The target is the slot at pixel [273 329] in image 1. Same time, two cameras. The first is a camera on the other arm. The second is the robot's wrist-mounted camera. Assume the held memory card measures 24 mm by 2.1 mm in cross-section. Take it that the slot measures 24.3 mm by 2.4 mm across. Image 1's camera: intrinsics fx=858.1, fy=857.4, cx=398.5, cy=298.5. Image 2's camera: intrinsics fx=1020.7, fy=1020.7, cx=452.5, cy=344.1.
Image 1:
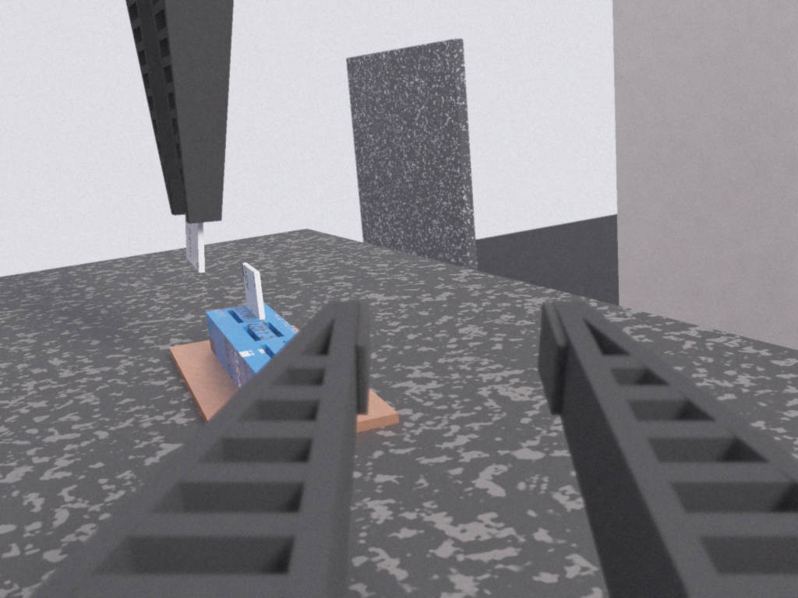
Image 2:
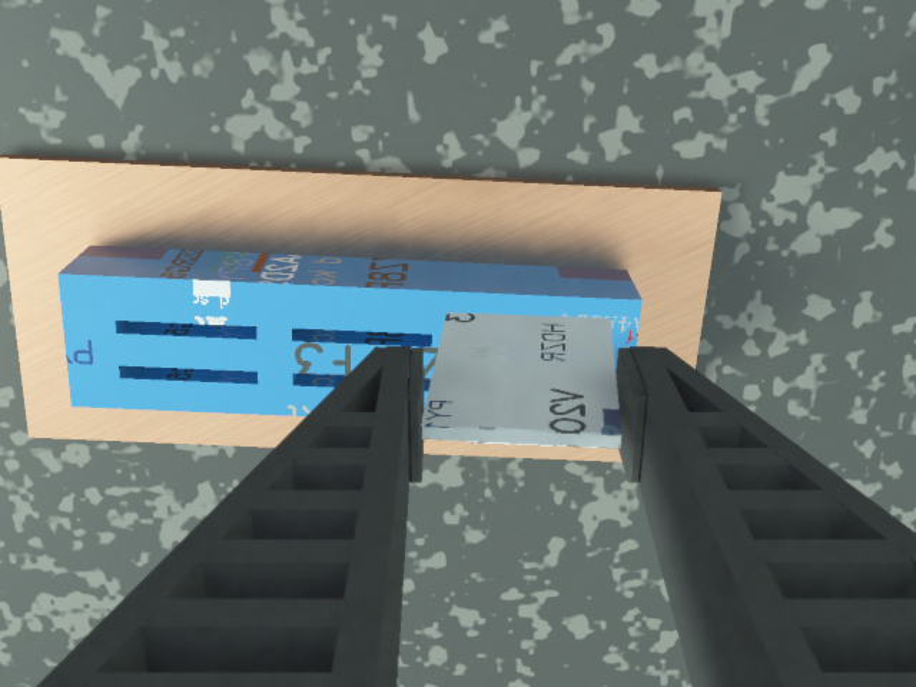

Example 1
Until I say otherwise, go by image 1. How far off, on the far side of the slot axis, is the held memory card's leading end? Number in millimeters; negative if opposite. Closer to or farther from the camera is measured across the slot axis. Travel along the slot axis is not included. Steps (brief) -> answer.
Image 1: leading end at (195, 265), slot at (273, 329)
Image 2: leading end at (527, 321), slot at (361, 382)
Let g be the gap along the axis, d the offset away from image 1's camera, and s the offset to the right in image 1
s ≈ -26.1 mm
In image 1 it looks 28.6 mm out along the axis: 0.97 g + 0.25 d + 0.01 s = 28.6
In image 2 it looks 22.3 mm across the axis (right is positive): 1.0 d - 0.01 s = 22.3
Solving: g = 24.1 mm, d = 22.0 mm
So: 22.0
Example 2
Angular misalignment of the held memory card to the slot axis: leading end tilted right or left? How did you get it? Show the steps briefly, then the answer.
Leading end at (195, 265)
10 mm back along its center line: (194, 240)
If it were straight, that would be at (191, 240)
The difference has a component of 2.8 px right
At about 2.65 px/mm, that's 2.8 / 2.65 = 1.1 mm
Its tail end leans asin(1.1 / 10) = 6° that way, so its leading end points left
So: left
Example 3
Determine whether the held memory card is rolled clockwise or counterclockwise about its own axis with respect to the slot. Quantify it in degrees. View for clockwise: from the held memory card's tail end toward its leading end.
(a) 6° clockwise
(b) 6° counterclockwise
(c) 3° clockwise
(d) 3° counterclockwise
d
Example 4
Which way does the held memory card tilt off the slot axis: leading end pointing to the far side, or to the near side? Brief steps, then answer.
If it were straight, the held memory card would be seen about 80° from end-on
It's seen about 76° from end-on
Its tail end leans 80 - 76 = 4° to the near side, so its leading end points to the far side
So: far side
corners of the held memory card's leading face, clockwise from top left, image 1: (186, 258), (191, 258), (204, 272), (199, 273)
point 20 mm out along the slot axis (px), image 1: (267, 277)
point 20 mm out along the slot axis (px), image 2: (351, 434)
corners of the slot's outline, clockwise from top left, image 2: (292, 373), (430, 379), (429, 391), (292, 385)
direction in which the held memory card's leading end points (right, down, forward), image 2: [0.09, -0.46, 0.89]
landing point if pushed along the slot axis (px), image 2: (517, 270)
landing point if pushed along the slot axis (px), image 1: (203, 324)
